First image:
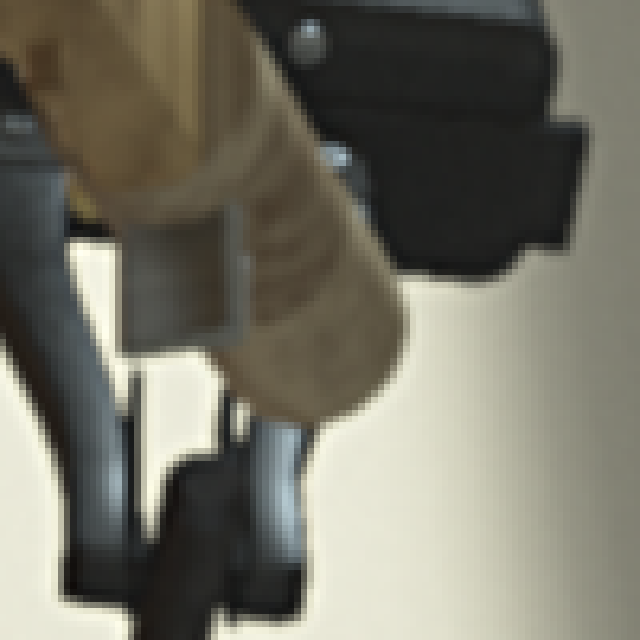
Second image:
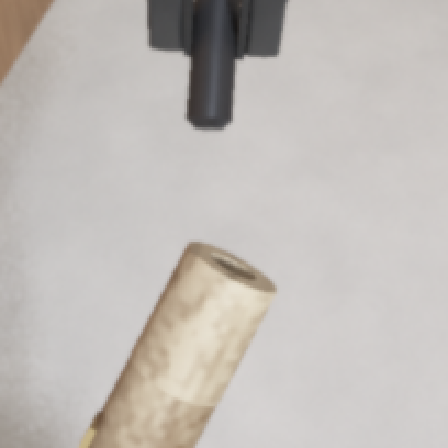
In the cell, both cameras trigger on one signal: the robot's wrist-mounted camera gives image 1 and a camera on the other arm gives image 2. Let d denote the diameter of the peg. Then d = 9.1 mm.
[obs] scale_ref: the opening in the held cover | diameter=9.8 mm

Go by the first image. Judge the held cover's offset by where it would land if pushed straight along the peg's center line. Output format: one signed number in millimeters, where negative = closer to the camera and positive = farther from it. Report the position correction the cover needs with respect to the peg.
-2.0
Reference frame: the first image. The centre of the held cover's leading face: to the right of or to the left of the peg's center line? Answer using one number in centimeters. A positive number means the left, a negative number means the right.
-0.61
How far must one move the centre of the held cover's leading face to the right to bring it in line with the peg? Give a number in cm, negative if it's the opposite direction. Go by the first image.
-0.61
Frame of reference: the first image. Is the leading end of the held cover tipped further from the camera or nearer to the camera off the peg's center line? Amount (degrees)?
further, 17°
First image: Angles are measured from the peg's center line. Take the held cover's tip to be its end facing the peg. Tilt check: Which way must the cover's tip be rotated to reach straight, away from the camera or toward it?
The tip must be rotated 17° toward the camera.
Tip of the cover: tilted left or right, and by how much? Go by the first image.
Right by 21°
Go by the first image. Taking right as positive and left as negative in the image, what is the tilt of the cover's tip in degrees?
21°
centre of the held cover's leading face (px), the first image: (311, 332)
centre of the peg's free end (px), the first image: (208, 481)
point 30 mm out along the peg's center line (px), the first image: (251, 303)
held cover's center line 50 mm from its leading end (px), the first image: (149, 85)
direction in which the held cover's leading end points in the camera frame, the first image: [0.29, 0.56, 0.78]
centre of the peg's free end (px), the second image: (208, 129)
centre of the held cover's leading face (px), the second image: (232, 266)
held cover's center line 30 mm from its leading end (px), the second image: (157, 410)
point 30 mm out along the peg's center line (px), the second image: (196, 290)
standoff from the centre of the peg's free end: 2.54 cm
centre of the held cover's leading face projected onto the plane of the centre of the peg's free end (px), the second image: (241, 130)
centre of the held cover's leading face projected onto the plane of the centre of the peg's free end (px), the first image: (271, 480)
